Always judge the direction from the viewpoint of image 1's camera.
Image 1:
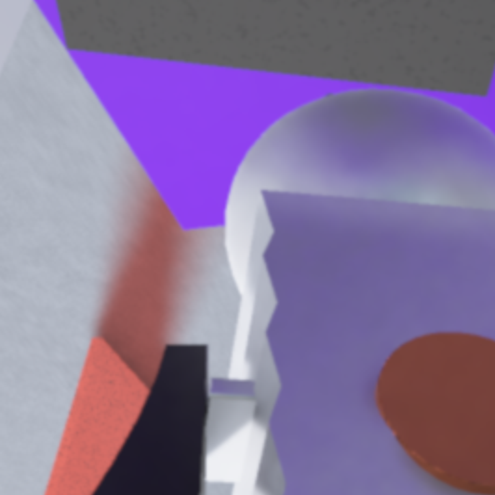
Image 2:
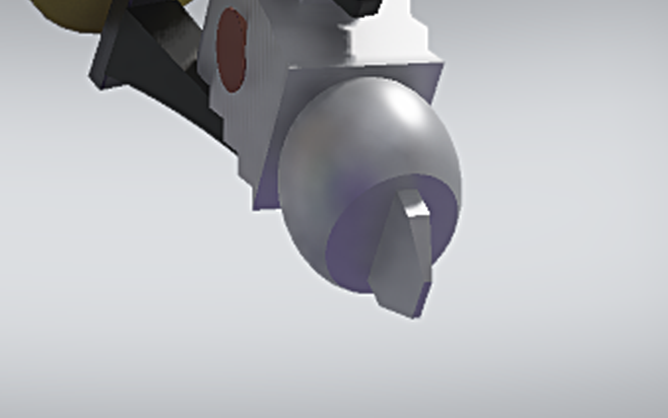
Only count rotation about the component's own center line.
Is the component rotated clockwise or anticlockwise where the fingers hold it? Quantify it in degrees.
Clockwise, 6°

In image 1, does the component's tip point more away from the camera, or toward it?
Away
